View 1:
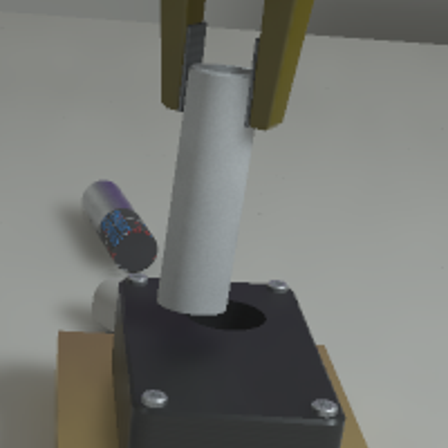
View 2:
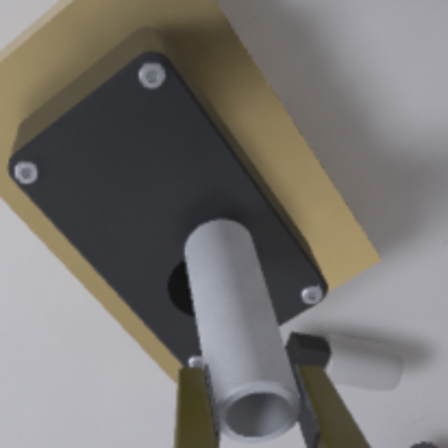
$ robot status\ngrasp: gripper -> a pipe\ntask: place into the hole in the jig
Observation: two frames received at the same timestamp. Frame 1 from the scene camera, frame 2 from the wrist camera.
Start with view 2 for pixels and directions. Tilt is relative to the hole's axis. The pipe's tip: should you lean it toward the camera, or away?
away

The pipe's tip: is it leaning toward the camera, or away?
toward

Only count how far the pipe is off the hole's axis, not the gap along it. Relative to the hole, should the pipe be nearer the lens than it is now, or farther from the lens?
Farther

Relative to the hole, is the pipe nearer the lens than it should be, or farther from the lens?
Nearer

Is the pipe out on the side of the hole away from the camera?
No

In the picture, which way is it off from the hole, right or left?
right

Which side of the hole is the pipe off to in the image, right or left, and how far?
Right, 6 mm
